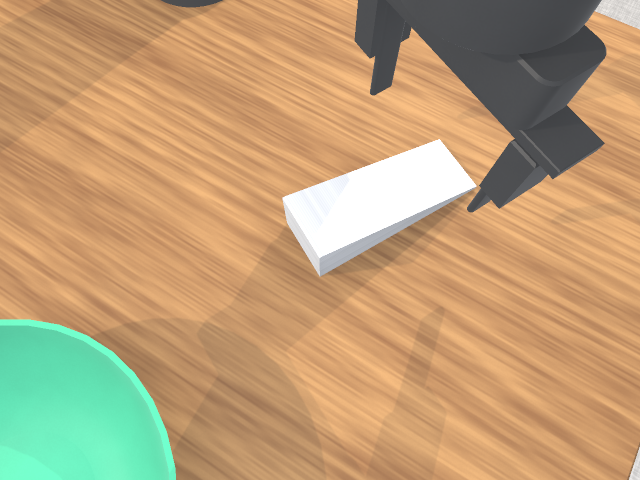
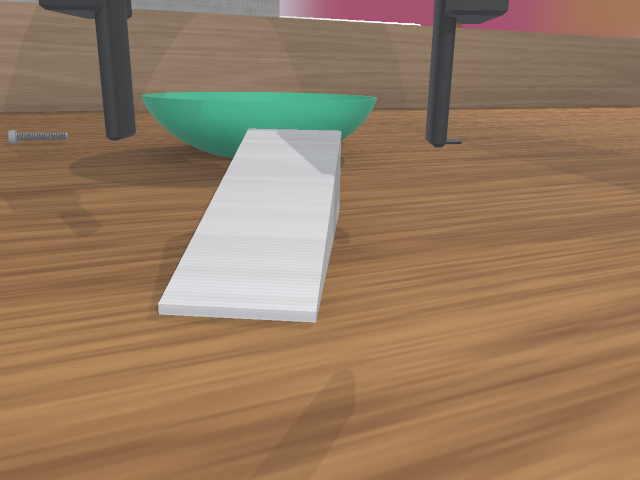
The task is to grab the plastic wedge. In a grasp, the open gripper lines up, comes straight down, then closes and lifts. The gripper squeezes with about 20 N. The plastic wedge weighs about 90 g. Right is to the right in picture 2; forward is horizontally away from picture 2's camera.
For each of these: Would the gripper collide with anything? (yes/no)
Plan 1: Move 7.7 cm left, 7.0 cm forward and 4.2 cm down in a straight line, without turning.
yes
